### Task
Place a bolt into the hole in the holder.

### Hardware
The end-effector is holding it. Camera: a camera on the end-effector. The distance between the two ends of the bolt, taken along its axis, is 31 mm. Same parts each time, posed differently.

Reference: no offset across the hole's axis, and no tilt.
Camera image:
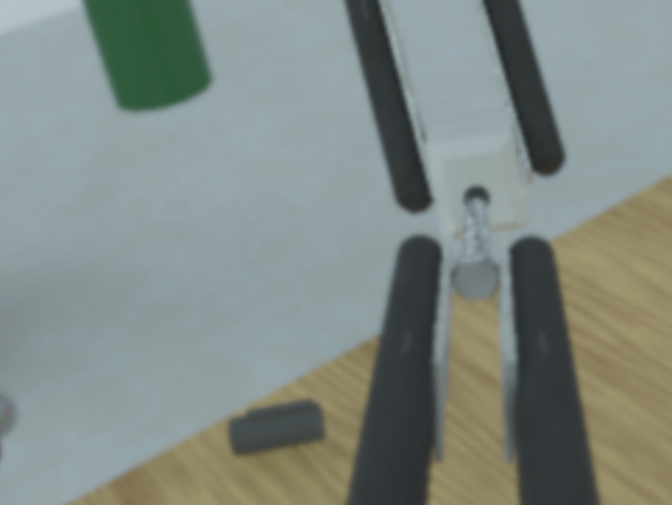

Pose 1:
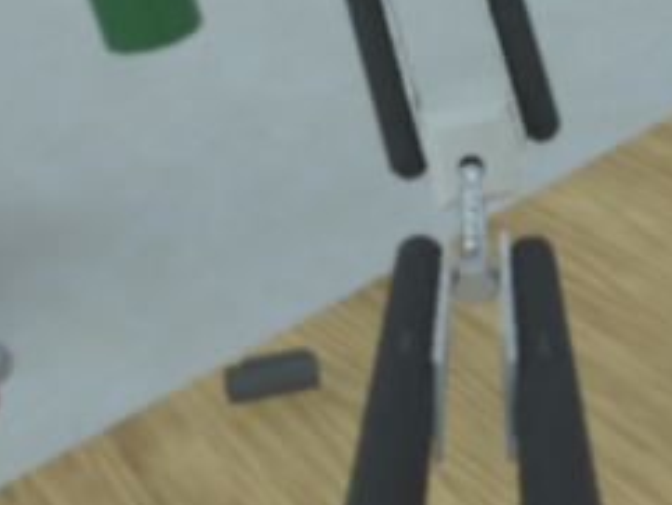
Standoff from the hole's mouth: 7.7 mm

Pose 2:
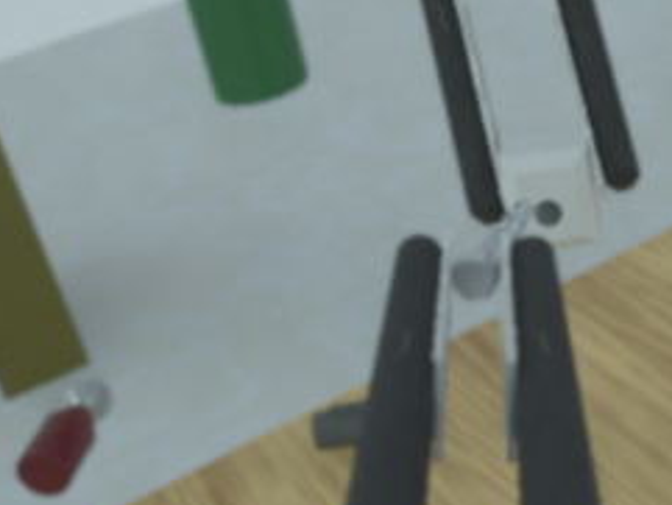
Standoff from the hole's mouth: 7.4 mm

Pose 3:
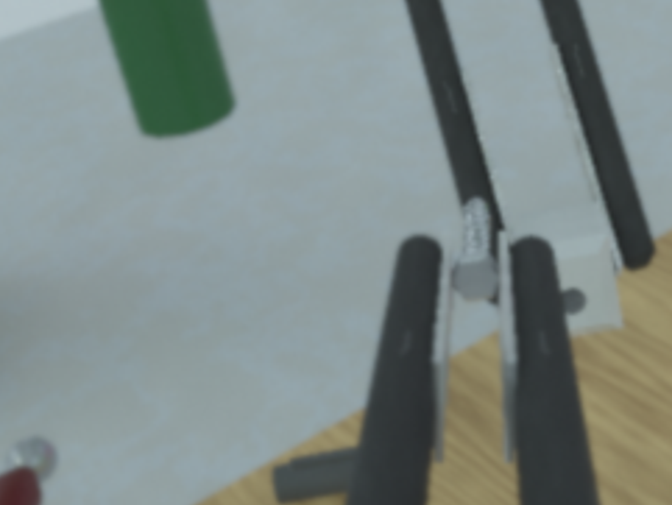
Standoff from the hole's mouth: 1.2 mm

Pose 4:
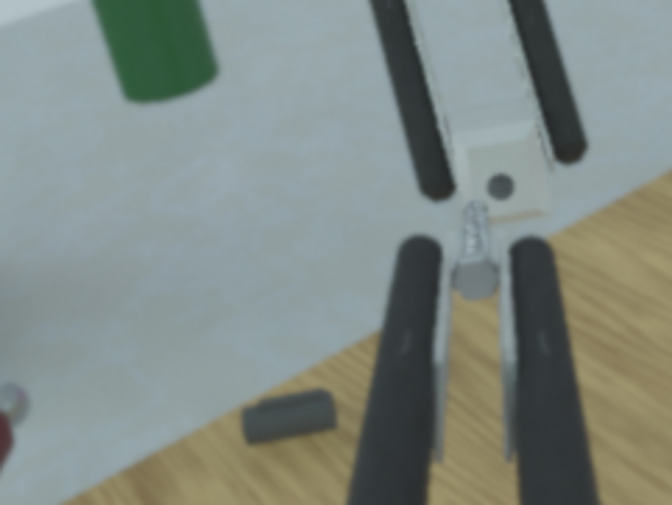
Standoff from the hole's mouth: 8.5 mm

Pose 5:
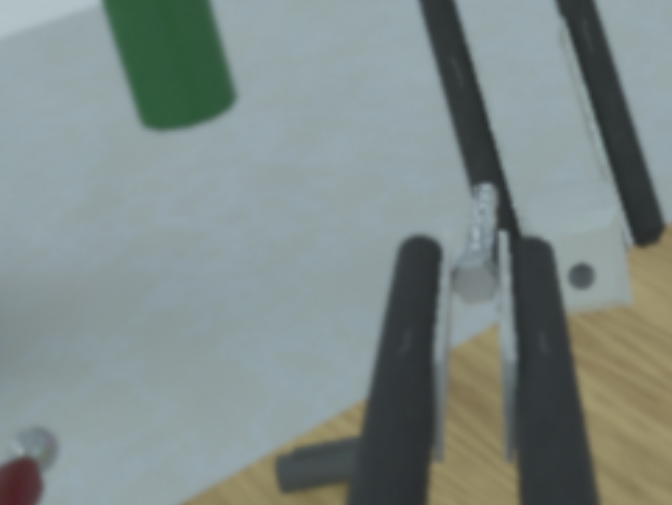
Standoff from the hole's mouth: 0.4 mm
